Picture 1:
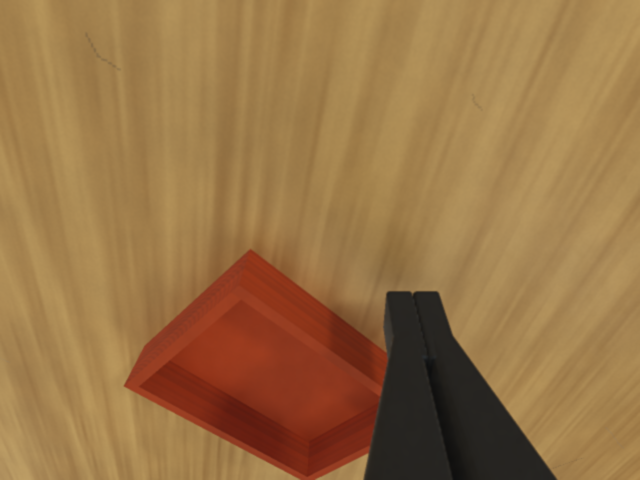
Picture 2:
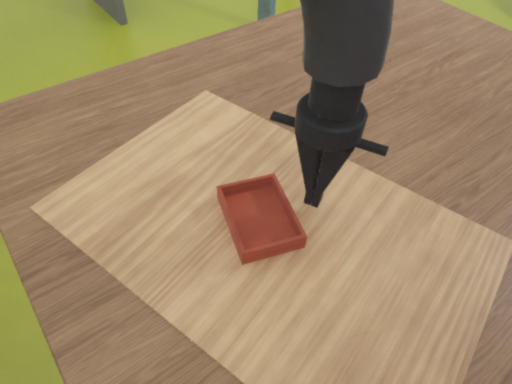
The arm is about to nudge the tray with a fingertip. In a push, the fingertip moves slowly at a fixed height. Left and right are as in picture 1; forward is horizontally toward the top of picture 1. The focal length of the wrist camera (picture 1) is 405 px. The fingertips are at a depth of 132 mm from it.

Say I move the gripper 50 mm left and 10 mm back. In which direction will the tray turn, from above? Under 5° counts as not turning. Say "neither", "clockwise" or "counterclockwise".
counterclockwise

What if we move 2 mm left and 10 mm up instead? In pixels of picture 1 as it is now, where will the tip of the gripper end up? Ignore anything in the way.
[409, 332]

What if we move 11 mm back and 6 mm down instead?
[402, 321]

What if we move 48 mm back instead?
[395, 402]
